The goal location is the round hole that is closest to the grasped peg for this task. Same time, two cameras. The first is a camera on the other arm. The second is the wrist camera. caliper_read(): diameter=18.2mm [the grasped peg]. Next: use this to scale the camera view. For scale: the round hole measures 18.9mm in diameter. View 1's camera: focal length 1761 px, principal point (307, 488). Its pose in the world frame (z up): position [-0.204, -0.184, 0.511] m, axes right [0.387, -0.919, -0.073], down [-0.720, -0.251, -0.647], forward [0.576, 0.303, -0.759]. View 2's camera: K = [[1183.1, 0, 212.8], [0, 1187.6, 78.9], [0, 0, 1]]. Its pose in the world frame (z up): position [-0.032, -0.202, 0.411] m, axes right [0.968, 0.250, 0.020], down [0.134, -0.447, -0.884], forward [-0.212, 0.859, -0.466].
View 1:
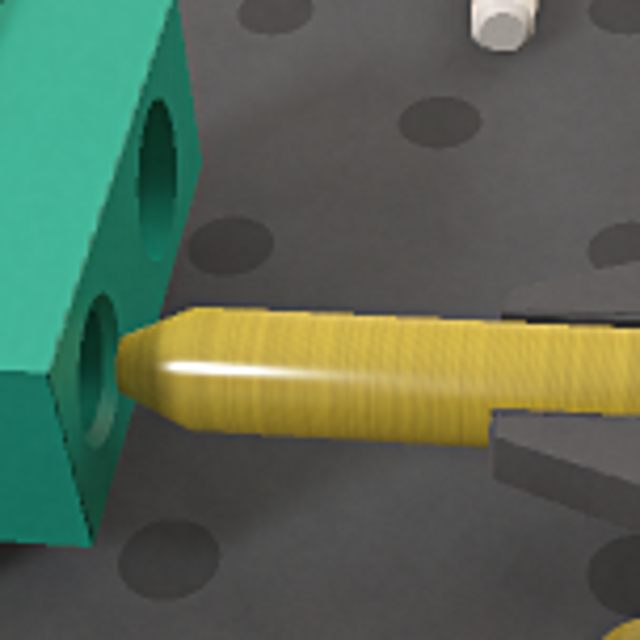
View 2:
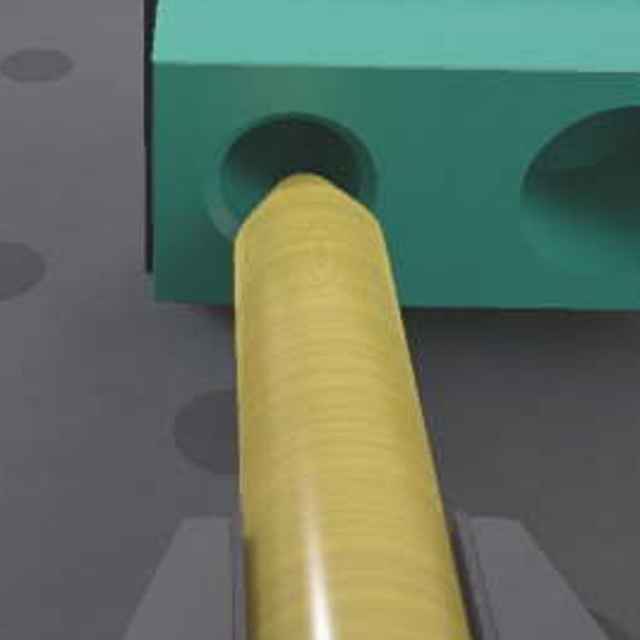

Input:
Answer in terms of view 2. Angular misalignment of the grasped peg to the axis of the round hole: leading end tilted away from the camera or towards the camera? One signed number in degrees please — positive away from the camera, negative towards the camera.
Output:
0
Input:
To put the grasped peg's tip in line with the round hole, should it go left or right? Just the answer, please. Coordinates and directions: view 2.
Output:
Left
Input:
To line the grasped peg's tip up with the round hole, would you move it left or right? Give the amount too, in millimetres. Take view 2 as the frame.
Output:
1 mm left
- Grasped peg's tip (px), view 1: (123, 365)
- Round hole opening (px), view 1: (100, 371)
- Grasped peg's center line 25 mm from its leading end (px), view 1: (290, 374)
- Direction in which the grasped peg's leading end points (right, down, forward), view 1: [-0.99, -0.06, 0.15]
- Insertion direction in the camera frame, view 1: [-0.99, -0.06, 0.15]
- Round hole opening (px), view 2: (290, 188)
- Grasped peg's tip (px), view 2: (303, 202)
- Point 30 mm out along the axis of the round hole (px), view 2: (306, 340)
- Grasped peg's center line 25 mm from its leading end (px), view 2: (318, 330)
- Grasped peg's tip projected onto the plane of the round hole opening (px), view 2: (301, 188)
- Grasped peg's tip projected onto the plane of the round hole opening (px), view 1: (102, 363)
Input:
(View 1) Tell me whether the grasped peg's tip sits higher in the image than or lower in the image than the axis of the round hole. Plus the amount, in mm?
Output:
1 mm higher
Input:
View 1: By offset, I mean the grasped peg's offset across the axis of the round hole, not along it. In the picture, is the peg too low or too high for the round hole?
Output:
It's too high in the picture.
